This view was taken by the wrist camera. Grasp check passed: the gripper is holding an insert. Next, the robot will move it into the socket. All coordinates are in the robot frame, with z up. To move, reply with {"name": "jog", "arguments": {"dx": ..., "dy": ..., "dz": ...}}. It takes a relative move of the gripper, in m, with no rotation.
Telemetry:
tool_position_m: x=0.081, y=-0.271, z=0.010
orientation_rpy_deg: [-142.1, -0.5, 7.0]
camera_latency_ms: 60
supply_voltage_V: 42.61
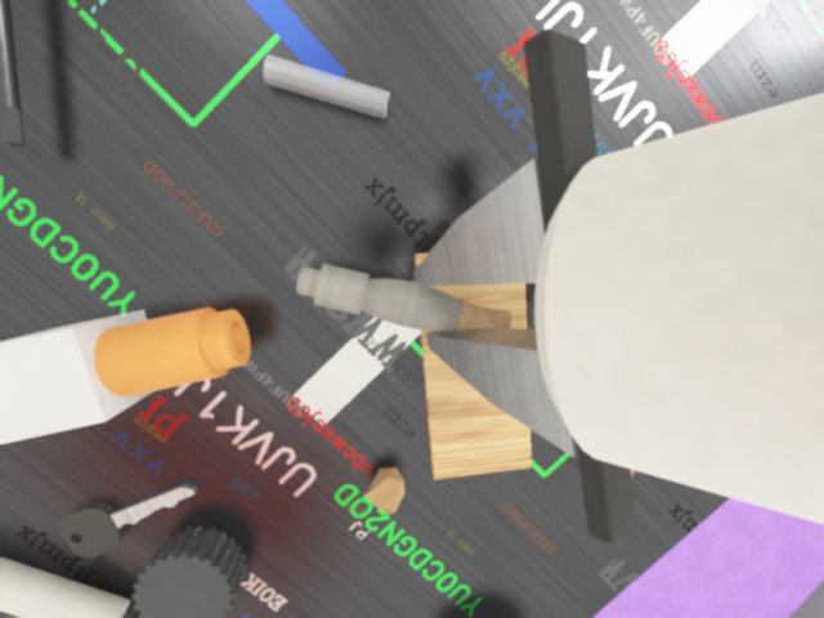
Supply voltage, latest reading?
42.61 V

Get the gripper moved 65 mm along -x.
{"name": "jog", "arguments": {"dx": -0.065, "dy": 0.000, "dz": 0.000}}
